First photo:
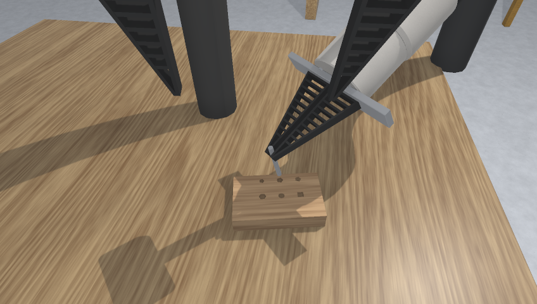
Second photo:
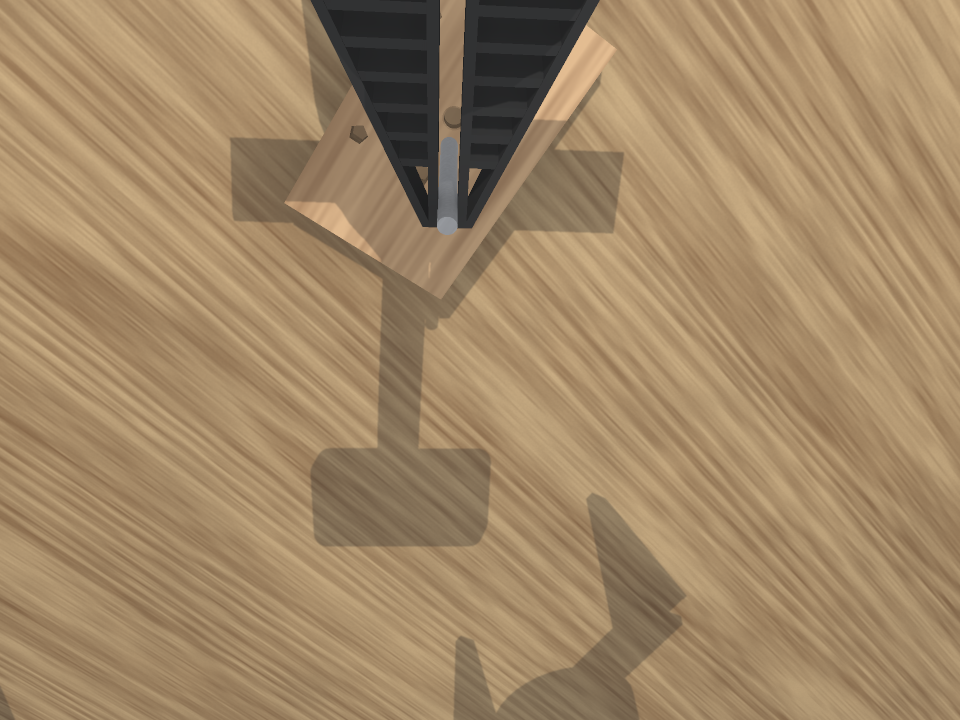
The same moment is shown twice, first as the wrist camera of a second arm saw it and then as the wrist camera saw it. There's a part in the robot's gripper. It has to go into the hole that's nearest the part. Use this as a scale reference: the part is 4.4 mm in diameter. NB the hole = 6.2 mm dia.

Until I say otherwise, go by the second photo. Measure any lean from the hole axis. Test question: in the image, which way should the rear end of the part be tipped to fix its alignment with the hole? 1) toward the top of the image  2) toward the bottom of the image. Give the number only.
1
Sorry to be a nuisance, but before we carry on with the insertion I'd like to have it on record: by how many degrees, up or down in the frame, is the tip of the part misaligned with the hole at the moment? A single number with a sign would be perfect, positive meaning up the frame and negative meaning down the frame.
+14°
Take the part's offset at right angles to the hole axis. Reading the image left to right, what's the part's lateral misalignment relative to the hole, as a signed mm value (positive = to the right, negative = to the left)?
-1.4 mm
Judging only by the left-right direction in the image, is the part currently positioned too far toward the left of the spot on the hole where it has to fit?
Yes
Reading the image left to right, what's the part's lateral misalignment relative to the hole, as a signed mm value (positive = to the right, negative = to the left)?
-1.4 mm
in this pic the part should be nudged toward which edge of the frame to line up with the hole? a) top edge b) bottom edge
a
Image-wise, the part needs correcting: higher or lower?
Higher
